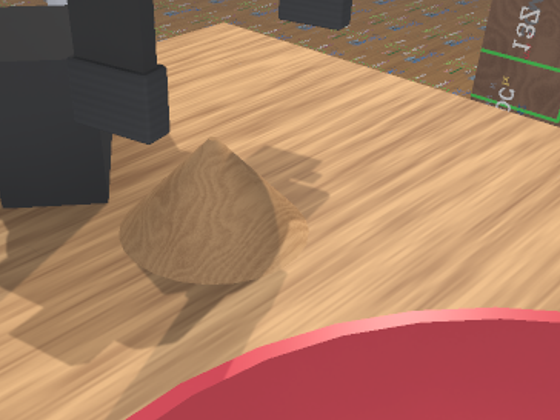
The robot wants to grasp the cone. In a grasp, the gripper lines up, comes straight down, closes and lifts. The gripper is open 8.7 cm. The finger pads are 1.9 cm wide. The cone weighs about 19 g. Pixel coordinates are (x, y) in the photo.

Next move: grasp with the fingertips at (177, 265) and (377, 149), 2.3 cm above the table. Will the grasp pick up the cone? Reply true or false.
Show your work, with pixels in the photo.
Way in: clear.
Between the pads: nothing. They close 1.2 cm to the side of it.
Answer: false
